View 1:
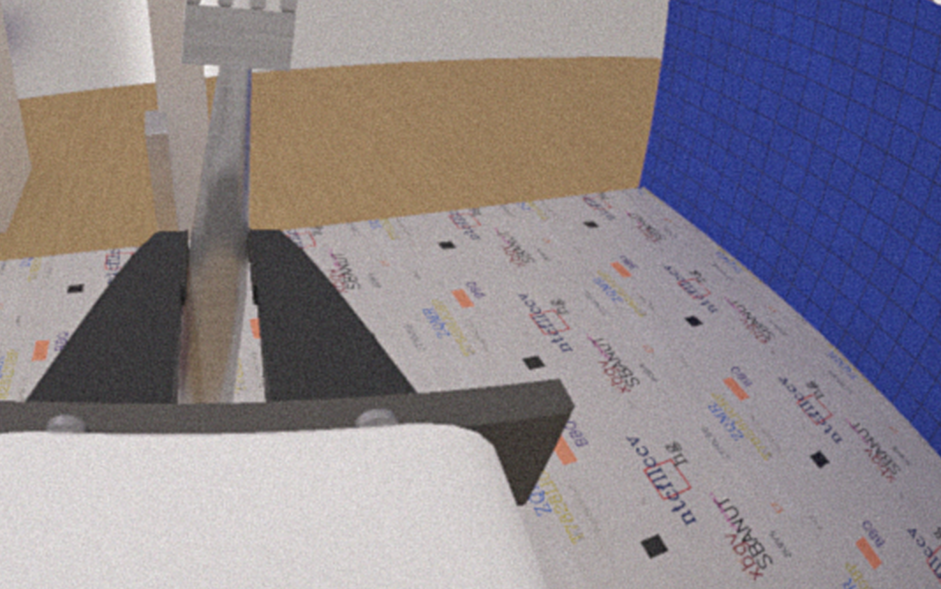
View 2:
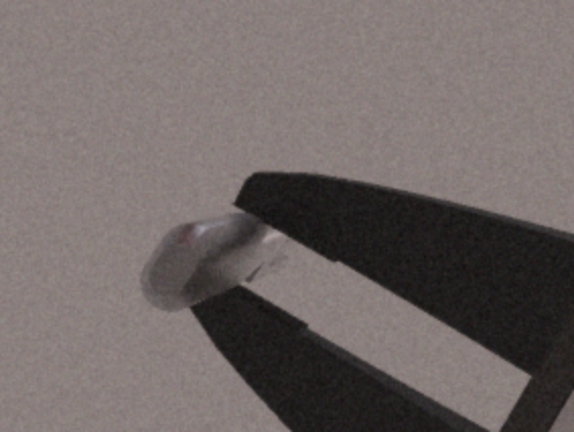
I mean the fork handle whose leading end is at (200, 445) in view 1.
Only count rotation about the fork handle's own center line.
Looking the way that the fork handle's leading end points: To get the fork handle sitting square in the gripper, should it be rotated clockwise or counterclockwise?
Clockwise
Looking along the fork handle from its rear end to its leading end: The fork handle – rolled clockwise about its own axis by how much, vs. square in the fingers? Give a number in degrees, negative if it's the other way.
-6
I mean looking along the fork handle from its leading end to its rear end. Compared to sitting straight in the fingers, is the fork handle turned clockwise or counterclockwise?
Clockwise
